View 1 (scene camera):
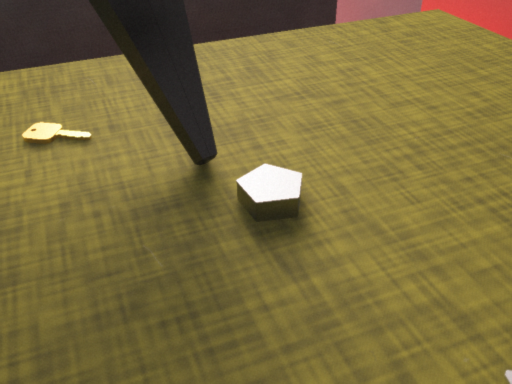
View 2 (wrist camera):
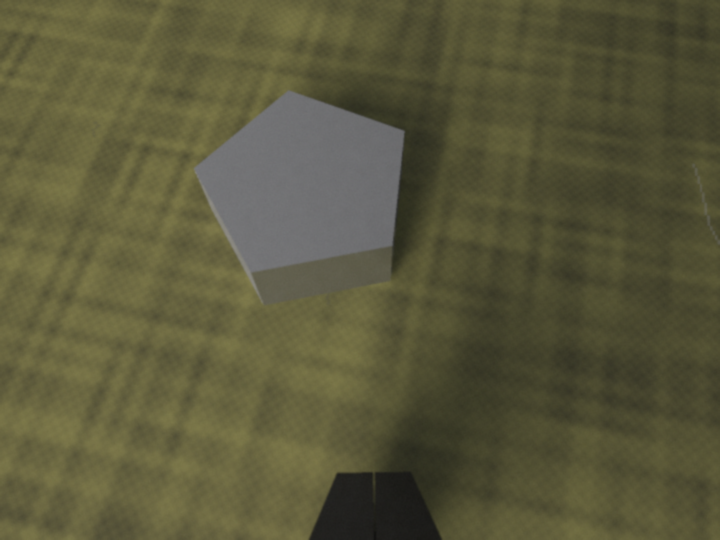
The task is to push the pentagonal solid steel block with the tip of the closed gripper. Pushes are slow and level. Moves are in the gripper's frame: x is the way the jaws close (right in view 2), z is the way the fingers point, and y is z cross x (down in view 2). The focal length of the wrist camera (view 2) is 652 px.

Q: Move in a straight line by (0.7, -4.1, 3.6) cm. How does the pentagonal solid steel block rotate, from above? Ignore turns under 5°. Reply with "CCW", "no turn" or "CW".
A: CCW
